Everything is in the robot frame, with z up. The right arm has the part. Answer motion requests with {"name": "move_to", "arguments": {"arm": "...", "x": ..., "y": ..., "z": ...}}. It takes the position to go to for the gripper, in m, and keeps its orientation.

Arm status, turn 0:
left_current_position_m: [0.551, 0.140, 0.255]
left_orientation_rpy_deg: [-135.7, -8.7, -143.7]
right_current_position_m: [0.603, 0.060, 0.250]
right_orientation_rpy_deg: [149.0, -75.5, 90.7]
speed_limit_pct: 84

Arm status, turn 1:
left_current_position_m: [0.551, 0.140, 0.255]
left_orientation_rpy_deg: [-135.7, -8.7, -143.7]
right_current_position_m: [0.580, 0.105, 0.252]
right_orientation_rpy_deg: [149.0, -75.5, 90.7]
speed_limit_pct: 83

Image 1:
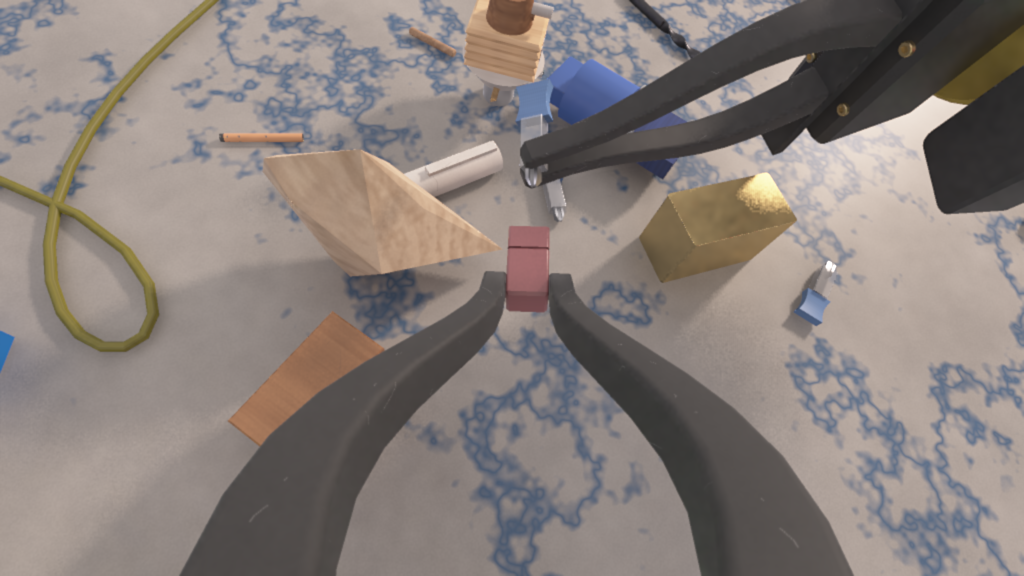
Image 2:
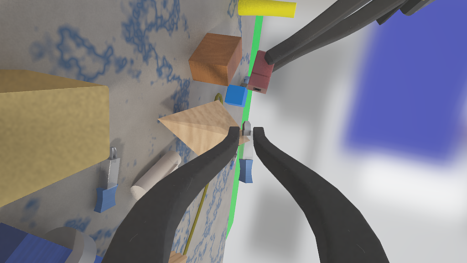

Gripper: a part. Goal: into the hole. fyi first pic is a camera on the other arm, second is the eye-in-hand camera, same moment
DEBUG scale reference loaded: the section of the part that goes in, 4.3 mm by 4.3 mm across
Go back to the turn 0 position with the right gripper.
{"name": "move_to", "arguments": {"arm": "right", "x": 0.603, "y": 0.060, "z": 0.250}}
